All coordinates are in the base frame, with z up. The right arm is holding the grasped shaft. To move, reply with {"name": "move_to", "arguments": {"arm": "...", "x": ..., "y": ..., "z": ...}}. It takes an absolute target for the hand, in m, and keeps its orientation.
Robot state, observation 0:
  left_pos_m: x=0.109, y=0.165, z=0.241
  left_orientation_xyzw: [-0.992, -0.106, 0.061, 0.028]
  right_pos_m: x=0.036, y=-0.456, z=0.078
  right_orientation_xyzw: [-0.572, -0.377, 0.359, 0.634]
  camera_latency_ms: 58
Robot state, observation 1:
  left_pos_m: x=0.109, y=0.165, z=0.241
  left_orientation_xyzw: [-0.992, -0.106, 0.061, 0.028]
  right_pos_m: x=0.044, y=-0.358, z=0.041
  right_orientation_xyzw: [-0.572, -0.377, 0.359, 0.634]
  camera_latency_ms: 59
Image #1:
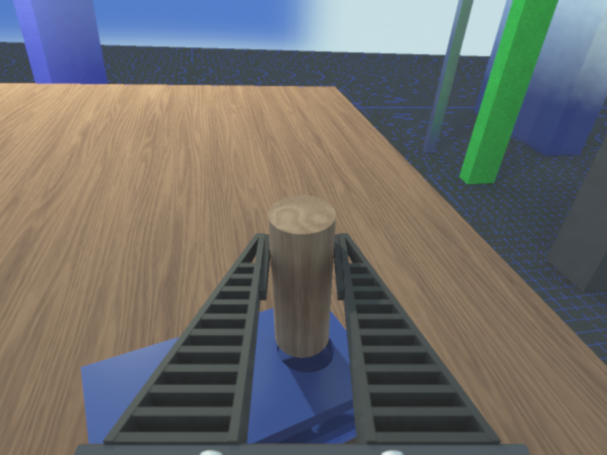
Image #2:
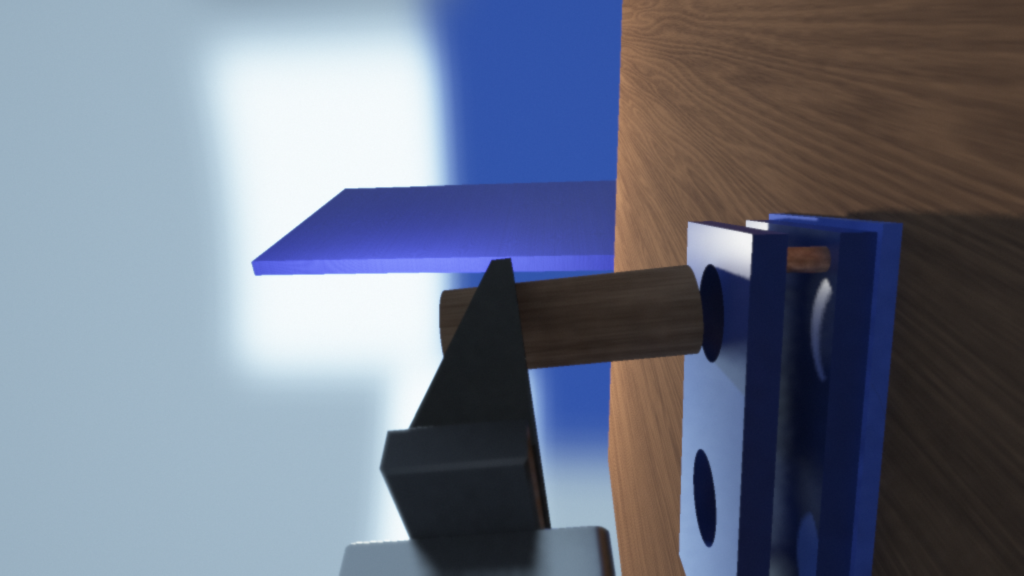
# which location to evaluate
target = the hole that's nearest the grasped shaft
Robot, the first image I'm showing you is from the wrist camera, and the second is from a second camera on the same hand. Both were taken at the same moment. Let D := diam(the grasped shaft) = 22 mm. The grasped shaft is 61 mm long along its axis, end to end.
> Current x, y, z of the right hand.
x=0.044, y=-0.358, z=0.041
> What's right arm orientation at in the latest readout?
[-0.572, -0.377, 0.359, 0.634]
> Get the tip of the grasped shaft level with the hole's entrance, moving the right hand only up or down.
{"name": "move_to", "arguments": {"arm": "right", "x": 0.044, "y": -0.358, "z": 0.037}}
